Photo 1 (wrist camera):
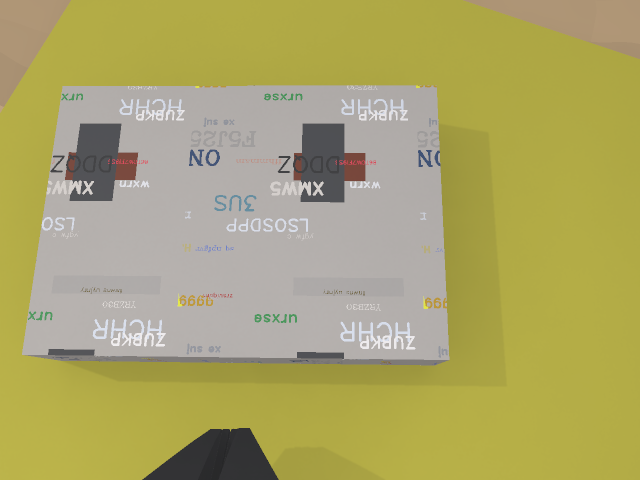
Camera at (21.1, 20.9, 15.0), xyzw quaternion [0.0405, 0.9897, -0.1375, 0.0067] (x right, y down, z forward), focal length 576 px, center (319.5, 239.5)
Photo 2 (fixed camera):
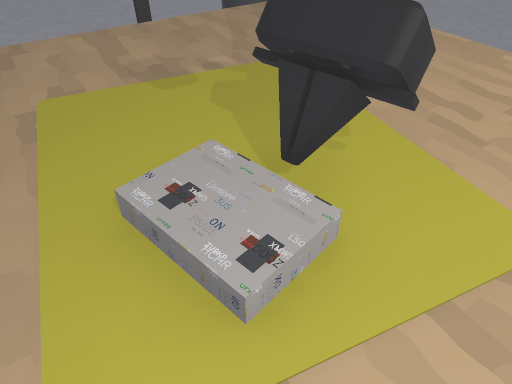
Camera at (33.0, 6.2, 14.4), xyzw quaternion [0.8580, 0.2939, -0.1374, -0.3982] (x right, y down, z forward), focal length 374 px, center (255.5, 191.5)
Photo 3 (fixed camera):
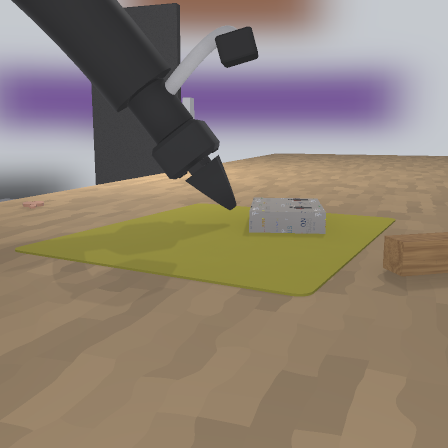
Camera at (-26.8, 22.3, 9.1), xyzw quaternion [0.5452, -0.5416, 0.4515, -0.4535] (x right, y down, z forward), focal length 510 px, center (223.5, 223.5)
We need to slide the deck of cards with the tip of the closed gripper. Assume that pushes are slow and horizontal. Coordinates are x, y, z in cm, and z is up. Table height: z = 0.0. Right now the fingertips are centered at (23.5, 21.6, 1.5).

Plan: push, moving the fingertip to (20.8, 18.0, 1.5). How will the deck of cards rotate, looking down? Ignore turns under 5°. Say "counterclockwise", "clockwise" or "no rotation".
counterclockwise

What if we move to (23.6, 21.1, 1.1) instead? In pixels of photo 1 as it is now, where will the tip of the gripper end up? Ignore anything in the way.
(230, 416)

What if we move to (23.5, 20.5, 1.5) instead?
(230, 389)
